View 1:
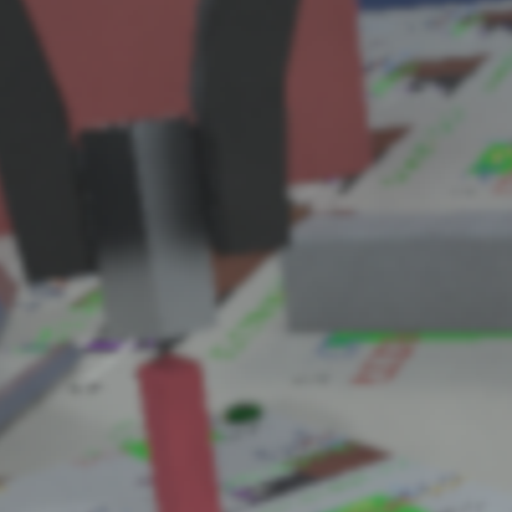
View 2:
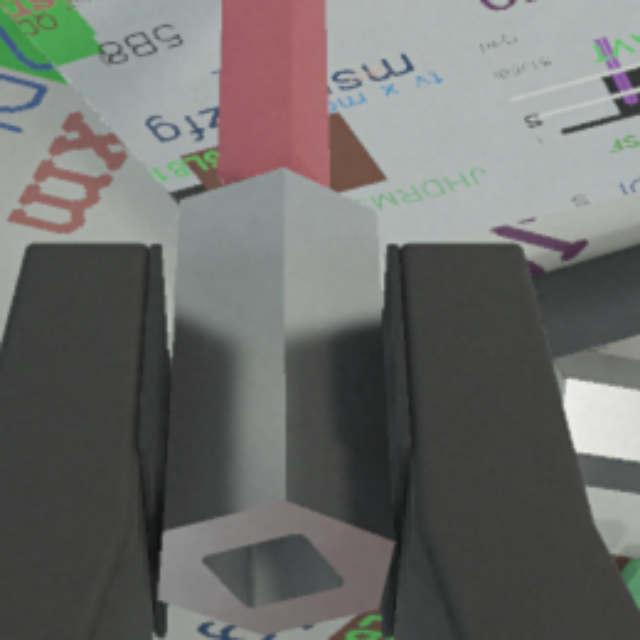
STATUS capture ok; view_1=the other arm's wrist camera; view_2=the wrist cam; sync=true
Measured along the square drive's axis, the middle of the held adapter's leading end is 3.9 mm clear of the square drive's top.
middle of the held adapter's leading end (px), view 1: [164, 330]
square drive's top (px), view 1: [168, 360]
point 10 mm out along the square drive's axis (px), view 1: [157, 282]
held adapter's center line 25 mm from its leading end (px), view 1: [134, 126]
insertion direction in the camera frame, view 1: [0.11, 0.95, 0.29]
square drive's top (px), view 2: [273, 193]
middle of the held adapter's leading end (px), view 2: [274, 239]
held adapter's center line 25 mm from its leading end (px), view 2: [273, 561]
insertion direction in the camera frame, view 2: [0.00, -0.77, 0.64]
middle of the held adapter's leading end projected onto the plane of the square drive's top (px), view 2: [274, 193]
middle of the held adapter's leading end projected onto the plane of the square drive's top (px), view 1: [168, 360]

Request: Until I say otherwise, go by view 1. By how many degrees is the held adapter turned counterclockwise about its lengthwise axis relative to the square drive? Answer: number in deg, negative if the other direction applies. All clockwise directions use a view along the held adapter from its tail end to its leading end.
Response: 0

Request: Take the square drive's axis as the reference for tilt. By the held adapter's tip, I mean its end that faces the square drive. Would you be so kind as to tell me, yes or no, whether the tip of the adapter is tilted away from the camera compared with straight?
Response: No

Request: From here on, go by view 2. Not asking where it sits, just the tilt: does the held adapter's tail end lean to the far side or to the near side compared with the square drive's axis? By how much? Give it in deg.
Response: near side, 6°

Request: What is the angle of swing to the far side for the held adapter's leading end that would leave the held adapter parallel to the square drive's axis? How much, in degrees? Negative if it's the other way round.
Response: -6
